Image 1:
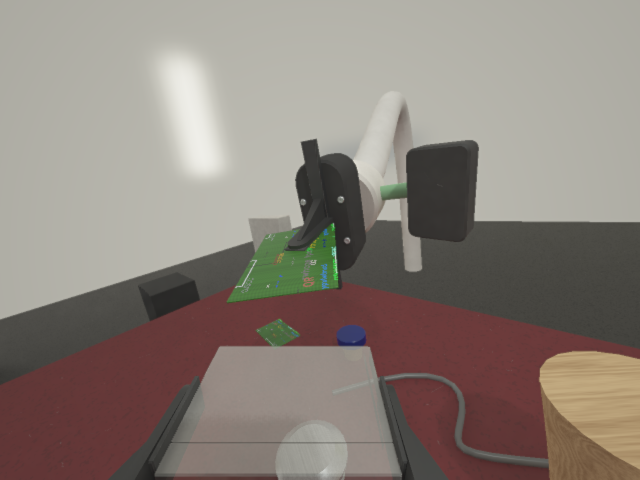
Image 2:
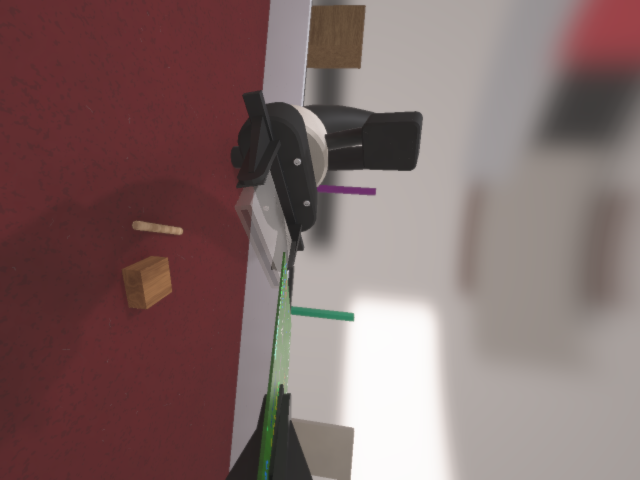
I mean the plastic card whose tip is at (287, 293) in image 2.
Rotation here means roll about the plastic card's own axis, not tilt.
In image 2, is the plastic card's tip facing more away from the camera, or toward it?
Away

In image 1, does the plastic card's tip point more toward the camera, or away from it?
Toward
